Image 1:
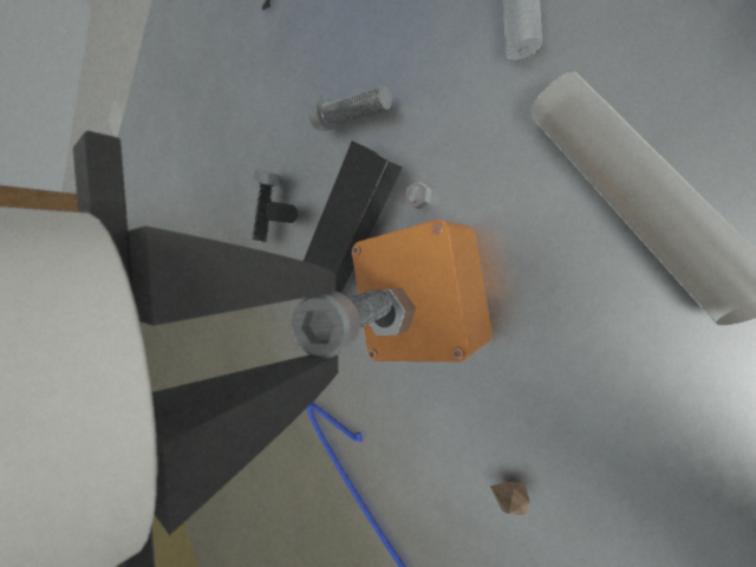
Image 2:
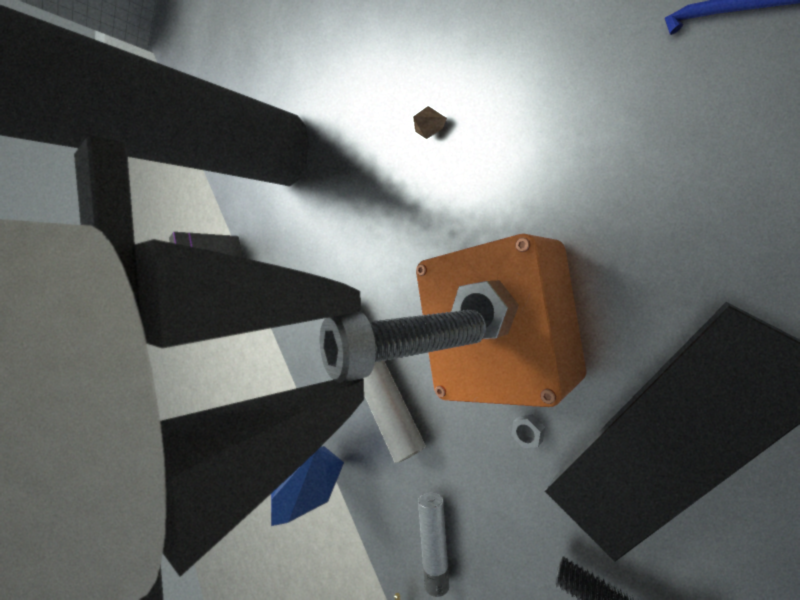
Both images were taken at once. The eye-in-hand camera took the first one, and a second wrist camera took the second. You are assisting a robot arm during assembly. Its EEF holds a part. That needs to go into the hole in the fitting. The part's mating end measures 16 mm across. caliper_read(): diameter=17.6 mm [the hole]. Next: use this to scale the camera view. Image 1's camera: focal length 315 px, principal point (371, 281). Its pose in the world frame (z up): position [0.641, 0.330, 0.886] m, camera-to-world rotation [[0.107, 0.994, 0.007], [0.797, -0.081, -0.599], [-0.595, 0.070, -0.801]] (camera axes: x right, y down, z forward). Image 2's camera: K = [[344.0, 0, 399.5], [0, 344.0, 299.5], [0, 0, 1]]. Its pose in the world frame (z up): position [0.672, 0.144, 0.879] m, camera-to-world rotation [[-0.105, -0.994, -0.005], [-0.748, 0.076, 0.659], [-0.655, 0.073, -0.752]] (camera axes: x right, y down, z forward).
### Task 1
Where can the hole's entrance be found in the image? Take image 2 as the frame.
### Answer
(476, 311)
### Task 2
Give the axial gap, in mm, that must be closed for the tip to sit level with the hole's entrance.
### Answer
3.4 mm
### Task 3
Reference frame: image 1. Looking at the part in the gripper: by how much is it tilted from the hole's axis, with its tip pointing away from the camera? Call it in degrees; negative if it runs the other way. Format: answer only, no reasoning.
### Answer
15.6
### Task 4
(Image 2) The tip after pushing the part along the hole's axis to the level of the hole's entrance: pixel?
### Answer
(477, 325)
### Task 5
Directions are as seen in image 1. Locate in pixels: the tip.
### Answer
(379, 302)
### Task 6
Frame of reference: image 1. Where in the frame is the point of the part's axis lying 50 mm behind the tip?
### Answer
(341, 317)
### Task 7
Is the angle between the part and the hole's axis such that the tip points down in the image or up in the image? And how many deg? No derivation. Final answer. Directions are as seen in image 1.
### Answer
up, 3.7°
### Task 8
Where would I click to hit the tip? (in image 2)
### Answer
(473, 326)
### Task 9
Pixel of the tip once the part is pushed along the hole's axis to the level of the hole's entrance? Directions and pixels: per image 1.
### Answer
(382, 302)
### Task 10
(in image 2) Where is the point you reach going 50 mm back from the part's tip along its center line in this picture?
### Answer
(379, 340)
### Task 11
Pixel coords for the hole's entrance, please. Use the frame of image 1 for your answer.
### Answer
(383, 313)
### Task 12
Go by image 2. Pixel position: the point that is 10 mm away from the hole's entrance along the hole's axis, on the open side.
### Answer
(465, 313)
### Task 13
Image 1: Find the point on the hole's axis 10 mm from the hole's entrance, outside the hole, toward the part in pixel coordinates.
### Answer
(372, 315)
